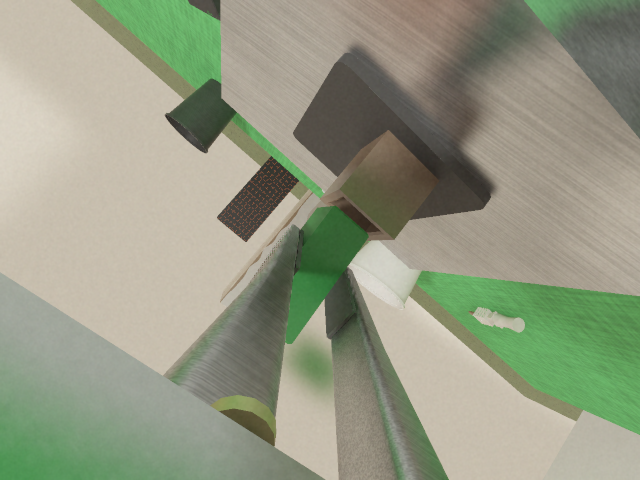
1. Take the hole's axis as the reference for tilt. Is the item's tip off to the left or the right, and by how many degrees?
The left, 2°

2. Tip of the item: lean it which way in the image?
Right

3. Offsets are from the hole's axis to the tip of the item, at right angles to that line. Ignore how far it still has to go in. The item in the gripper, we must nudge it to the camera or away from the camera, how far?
Away from the camera, 12.9 mm.

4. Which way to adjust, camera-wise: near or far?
Far.

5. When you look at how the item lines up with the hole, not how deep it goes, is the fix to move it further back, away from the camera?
Yes
